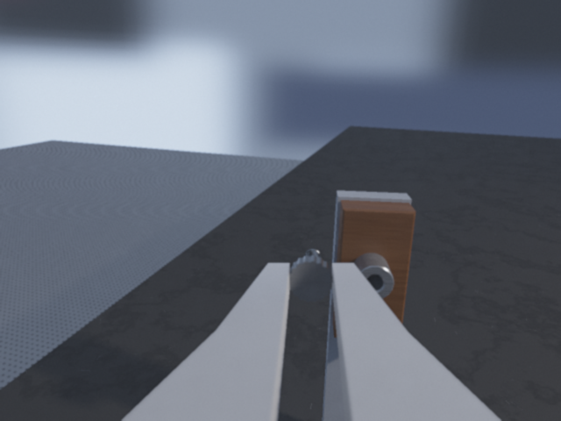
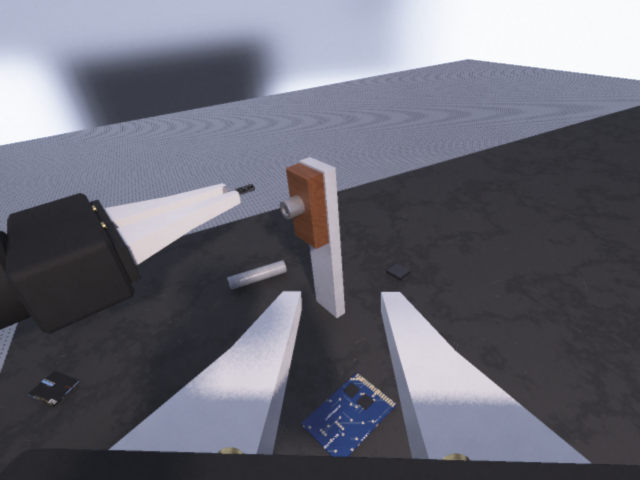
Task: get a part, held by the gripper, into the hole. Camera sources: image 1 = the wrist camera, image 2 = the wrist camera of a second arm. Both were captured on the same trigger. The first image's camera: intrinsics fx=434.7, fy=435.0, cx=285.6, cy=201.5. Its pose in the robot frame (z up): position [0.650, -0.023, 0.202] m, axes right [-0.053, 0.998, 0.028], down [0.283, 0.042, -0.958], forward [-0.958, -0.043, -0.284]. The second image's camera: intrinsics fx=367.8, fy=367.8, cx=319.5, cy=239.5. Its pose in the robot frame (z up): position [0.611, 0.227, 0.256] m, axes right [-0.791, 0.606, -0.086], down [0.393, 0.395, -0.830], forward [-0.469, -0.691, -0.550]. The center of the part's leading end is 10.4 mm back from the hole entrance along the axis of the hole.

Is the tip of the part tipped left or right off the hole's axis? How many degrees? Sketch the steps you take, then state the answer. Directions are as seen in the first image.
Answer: Tip at x=312, y=256
20 mm back along its center line: x=310, y=278
If it were straight, that would be at x=312, y=280
The difference has a component of 1.7 px left
At about 3.05 px/mm, that's 1.7 / 3.05 = 0.6 mm
Its tail end leans asin(0.6 / 20) = 2° that way, so its tip points right
Answer: 2° right
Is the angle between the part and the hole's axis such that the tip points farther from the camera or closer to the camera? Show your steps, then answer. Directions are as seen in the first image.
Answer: If it were straight, the part would be seen about 24° from end-on
It's seen about 21° from end-on
Its tail end leans 24 - 21 = 3° closer to the camera, so its tip points farther from the camera
Answer: Farther
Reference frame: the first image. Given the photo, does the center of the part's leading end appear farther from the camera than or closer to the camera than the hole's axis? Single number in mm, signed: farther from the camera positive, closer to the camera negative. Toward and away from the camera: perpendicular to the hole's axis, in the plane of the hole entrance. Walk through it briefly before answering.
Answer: The first image: tip at x=312, y=256, hole at x=374, y=283
The second image: tip at x=253, y=187, hole at x=284, y=210
Let g be the gap along the axis, d the offset away from the first image's camera, and s the offset to the right in the first image
s ≈ -21.7 mm
In the first image it looks -15.5 mm out along the axis: 0.47 g + 0.88 d + 0.11 s = -15.5
In the second image it looks 15.4 mm out along the axis: 0.91 g + 0.13 d - 0.4 s = 15.4
Solving: g = 10.3 mm, d = -20.4 mm
Answer: -20.4
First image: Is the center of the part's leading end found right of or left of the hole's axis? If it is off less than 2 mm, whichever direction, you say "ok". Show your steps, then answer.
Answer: Tip at x=312, y=256, hole at x=374, y=283
Gap along the axis ≈ 10.4 mm
Pushed straight in, it lands at x=312, y=245
Its miss has a component of 54.8 px left
Scale that way ≈ 2.53 px/mm
Offset = 54.8 / 2.53 = 21.7 mm
Answer: Left
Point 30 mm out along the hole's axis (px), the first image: x=387, y=325
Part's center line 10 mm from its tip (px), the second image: x=241, y=190
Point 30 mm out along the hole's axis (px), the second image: x=250, y=225
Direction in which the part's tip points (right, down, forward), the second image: [0.81, -0.35, 0.46]
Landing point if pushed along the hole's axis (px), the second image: x=264, y=182
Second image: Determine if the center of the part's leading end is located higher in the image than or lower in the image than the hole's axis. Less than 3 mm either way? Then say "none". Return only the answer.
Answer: Higher
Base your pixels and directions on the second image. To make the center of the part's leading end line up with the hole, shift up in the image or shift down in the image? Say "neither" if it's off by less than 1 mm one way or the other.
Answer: Down
